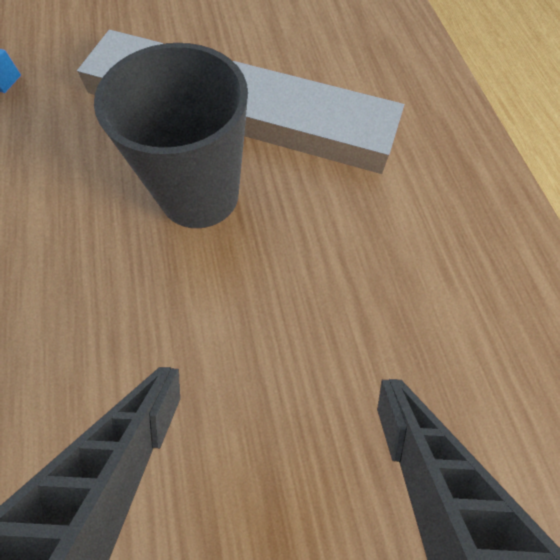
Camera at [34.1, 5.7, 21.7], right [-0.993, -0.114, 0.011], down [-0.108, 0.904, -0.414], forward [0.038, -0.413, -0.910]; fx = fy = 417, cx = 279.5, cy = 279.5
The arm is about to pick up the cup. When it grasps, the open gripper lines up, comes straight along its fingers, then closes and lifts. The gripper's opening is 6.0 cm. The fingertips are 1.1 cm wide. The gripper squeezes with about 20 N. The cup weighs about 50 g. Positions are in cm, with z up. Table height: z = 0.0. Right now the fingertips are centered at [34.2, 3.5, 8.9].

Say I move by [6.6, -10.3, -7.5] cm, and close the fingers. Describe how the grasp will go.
A finger catches its edge, and pushes it aside.

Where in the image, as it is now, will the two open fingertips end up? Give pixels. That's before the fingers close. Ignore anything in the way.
[132, 214] and [236, 219]

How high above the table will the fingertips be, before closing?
1.4 cm

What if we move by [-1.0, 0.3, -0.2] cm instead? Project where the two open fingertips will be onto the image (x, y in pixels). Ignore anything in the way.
[211, 400] and [410, 410]

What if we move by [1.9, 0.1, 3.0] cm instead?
[75, 355] and [327, 368]

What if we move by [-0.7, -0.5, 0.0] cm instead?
[205, 370] and [402, 381]

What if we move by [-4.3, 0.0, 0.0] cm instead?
[321, 400] and [523, 411]
